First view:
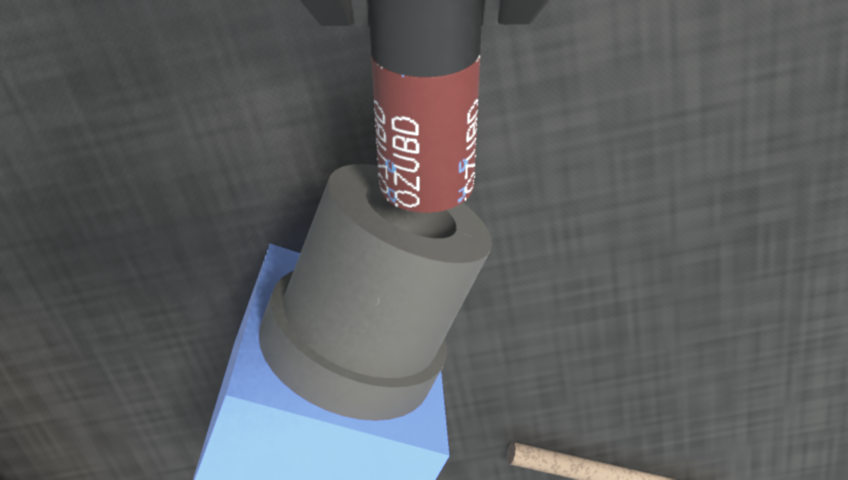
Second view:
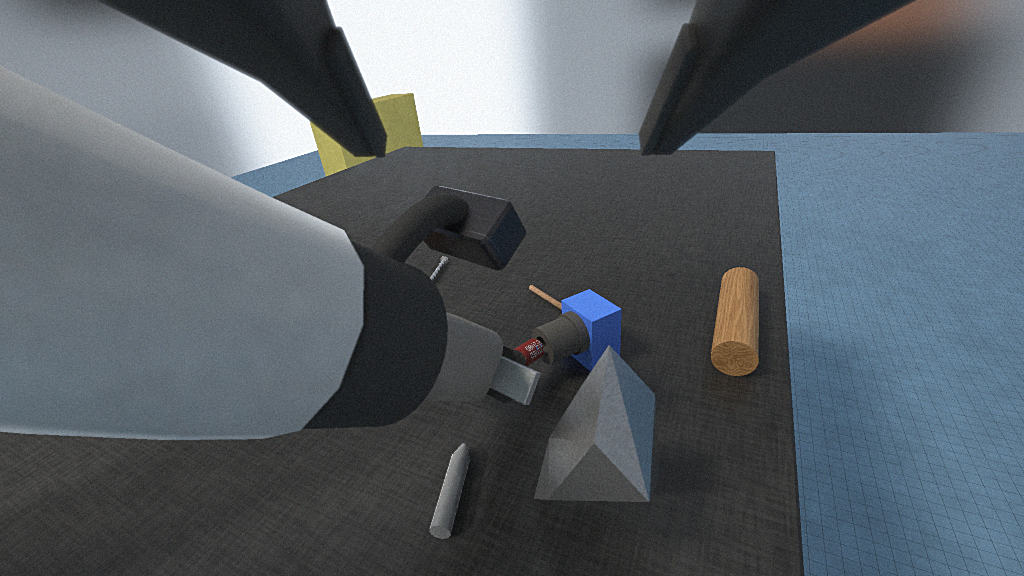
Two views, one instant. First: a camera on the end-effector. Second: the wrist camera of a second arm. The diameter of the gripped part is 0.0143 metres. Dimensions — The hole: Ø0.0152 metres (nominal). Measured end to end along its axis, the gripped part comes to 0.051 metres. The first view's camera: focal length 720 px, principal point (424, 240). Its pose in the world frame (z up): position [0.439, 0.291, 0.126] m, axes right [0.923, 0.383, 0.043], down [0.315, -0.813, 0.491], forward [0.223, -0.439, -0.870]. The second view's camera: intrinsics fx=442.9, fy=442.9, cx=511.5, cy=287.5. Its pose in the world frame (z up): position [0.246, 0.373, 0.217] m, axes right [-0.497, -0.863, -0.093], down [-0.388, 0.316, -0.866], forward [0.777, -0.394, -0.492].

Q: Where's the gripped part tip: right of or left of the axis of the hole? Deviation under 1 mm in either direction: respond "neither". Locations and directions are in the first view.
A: neither
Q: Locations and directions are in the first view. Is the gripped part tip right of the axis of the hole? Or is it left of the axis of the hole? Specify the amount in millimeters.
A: 0.4 mm right
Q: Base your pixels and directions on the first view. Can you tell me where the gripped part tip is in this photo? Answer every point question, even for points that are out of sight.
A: (426, 184)
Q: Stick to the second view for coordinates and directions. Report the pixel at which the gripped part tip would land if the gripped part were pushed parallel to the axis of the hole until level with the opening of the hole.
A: (542, 345)
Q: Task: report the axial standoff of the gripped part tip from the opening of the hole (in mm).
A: 5.2
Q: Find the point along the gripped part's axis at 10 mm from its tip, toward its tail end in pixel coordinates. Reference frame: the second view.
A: (527, 353)
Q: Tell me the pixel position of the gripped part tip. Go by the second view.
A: (535, 348)
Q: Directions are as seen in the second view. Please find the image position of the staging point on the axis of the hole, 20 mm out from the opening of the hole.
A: (517, 357)
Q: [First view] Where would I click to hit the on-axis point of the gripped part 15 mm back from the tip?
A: (426, 97)
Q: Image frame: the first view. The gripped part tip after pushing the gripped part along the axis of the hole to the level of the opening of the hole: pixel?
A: (413, 212)
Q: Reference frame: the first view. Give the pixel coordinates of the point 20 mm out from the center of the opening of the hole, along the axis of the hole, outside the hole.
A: (464, 93)
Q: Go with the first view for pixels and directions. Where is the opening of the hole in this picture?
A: (412, 210)
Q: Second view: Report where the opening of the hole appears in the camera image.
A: (542, 346)
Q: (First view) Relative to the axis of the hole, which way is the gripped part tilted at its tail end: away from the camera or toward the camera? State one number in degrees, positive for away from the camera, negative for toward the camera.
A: -18
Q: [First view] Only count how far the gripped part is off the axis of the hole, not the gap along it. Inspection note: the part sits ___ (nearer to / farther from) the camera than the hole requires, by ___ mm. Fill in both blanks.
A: Nearer to, 0.7 mm
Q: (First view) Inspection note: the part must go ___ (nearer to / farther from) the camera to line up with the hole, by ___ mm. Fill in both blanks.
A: Farther from, 0.7 mm
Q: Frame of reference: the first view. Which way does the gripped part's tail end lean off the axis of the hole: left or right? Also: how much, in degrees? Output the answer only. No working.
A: 20° left
